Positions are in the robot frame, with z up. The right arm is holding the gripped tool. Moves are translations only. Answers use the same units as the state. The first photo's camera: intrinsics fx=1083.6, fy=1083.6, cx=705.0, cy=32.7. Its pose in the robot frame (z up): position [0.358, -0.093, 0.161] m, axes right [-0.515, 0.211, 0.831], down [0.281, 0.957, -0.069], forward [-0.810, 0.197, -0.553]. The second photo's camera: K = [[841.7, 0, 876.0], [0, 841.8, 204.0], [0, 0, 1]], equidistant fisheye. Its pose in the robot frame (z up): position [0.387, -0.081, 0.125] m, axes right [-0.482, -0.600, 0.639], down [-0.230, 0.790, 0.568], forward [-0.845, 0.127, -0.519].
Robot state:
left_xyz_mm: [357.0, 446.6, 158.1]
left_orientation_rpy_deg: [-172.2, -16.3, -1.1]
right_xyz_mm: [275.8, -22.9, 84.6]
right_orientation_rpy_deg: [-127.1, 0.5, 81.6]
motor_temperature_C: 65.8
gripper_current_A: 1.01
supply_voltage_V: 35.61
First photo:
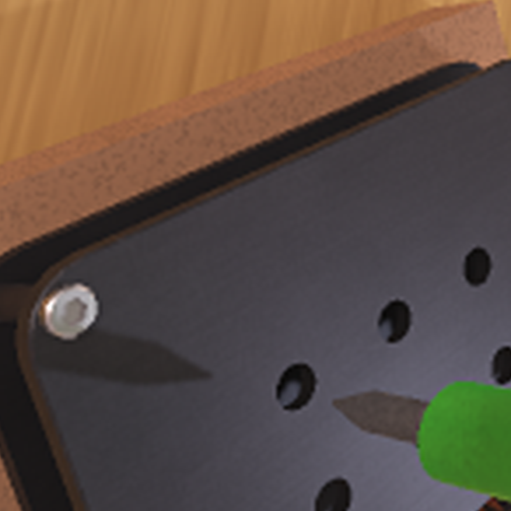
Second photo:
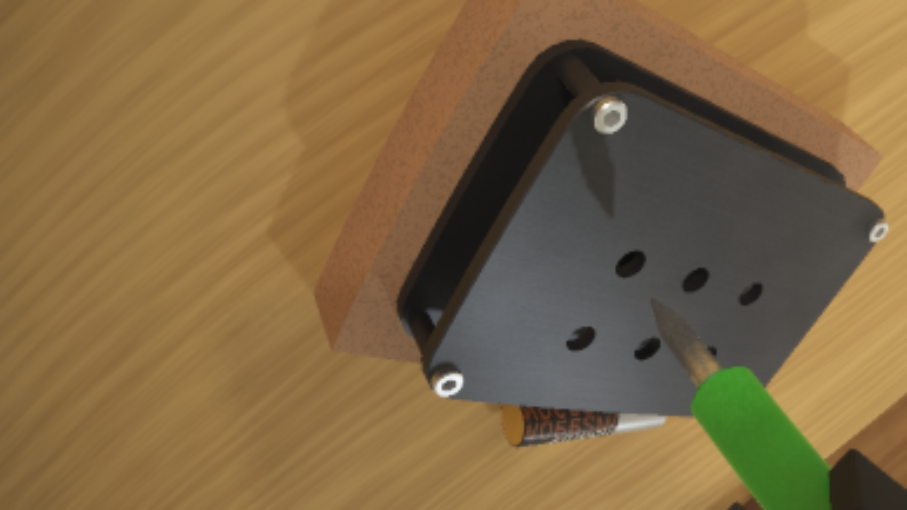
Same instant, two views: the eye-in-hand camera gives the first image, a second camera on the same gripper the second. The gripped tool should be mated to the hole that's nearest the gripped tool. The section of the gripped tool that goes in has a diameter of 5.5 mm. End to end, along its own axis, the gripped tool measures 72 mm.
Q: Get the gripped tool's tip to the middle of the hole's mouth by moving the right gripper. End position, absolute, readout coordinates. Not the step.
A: [273.9, -22.8, 73.3]
